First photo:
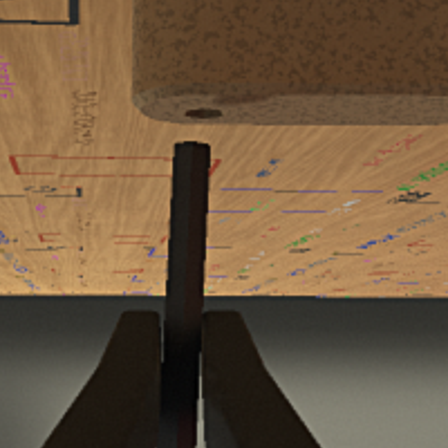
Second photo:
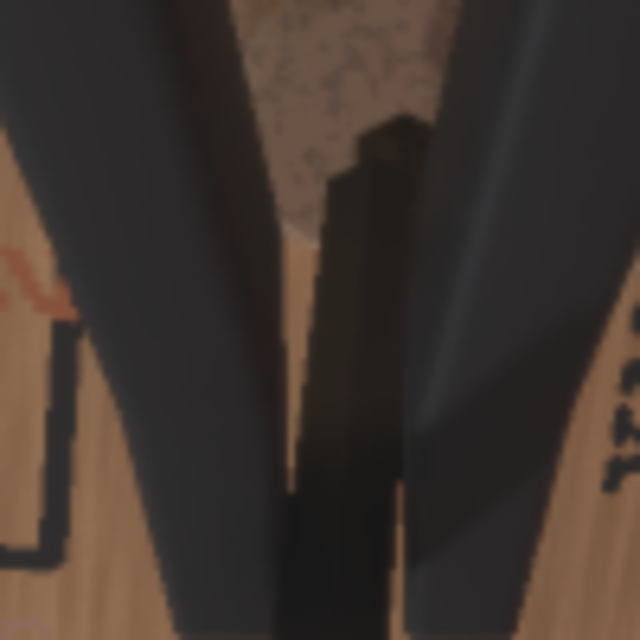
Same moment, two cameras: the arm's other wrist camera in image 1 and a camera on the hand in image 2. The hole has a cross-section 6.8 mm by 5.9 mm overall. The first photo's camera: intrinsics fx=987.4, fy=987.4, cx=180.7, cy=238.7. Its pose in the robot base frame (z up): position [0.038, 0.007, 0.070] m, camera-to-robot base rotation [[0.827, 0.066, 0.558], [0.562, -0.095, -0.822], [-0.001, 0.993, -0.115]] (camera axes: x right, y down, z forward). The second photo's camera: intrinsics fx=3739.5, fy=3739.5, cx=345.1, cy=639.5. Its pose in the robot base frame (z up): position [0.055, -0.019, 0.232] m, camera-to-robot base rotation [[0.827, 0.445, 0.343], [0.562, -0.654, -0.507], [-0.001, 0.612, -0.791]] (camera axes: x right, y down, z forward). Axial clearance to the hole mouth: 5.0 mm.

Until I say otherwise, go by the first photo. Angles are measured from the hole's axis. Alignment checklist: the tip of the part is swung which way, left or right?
right
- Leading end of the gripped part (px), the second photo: [373, 201]
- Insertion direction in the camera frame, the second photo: [0.00, -0.61, 0.79]
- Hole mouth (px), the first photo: [204, 113]
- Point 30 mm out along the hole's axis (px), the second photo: [409, 438]
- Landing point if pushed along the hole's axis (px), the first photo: [192, 113]

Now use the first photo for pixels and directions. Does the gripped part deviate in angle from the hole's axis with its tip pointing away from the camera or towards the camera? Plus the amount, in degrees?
3° away

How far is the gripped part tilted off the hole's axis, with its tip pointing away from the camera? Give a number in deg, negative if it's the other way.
3
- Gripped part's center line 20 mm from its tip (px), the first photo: [185, 275]
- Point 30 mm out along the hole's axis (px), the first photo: [204, 309]

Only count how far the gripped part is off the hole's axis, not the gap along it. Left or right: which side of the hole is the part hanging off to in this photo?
left

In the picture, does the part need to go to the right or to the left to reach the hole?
It needs to go to the right.
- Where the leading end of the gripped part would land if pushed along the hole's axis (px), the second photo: [373, 158]
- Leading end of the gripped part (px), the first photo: [192, 145]
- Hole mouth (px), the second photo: [403, 159]
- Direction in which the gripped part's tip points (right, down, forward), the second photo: [0.05, -0.57, 0.82]

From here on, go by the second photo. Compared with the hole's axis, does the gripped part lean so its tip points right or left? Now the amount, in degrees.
3° right

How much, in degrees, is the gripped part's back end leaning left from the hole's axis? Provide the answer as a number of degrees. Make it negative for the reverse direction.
3

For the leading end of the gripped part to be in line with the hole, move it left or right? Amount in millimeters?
1.9 mm right

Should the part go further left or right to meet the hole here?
right
